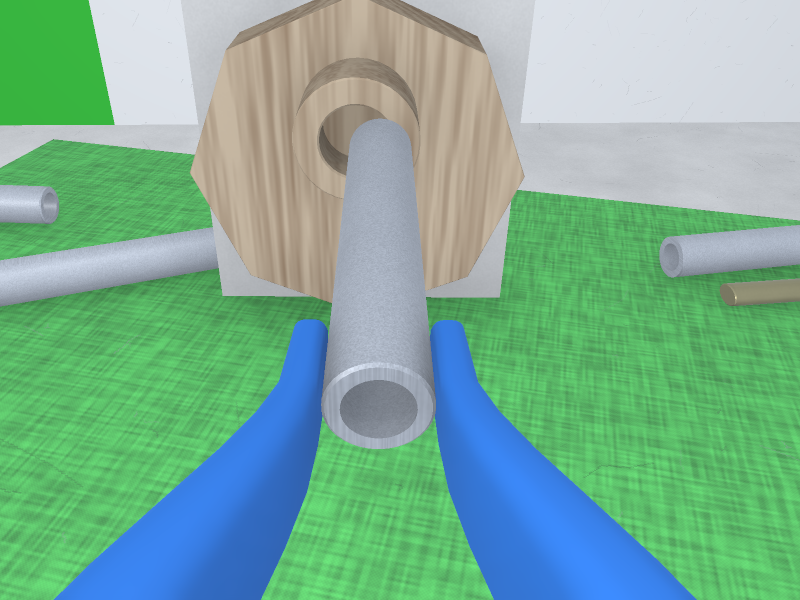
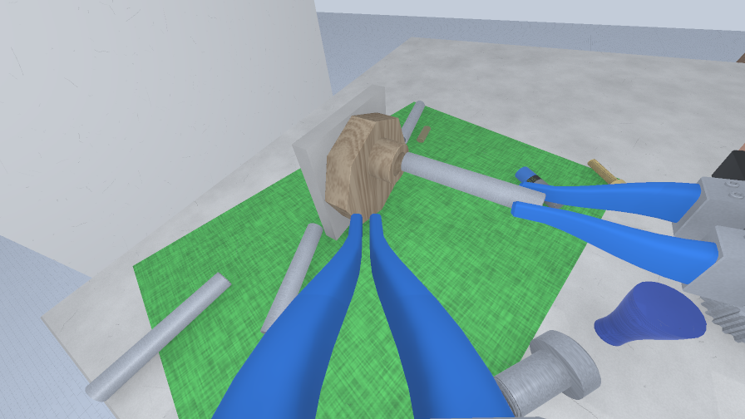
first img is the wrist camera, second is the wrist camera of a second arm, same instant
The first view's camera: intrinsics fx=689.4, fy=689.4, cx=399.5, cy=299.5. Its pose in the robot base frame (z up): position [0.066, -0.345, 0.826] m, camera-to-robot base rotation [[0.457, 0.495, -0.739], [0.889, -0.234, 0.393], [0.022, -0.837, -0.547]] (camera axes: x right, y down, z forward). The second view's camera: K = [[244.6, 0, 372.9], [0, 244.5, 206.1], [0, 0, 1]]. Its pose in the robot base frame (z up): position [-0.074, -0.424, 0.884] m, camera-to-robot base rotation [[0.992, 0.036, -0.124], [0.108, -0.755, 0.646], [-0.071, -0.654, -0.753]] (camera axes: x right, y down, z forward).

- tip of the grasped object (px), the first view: [380, 148]
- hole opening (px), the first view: [356, 143]
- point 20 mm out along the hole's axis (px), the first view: [353, 176]
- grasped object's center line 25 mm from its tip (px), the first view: [380, 193]
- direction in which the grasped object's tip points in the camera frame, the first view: [-0.02, -0.55, 0.84]
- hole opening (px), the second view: [399, 164]
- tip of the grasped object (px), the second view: [405, 161]
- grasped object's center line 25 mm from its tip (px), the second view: [437, 171]
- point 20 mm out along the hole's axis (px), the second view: [424, 172]
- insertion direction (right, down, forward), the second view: [-0.84, -0.36, 0.39]
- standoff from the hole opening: 2.2 mm
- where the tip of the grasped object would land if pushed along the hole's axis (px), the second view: [403, 160]
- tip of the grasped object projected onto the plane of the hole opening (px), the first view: [380, 145]
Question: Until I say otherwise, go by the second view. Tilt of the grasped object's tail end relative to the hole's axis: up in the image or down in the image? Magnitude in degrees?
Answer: 0 degrees
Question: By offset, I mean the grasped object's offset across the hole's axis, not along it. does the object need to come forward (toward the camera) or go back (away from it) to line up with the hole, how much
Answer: forward, 4.6 mm
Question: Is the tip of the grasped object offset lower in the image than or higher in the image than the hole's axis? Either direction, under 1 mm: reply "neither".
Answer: higher
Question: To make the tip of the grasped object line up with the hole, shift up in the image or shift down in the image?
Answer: down
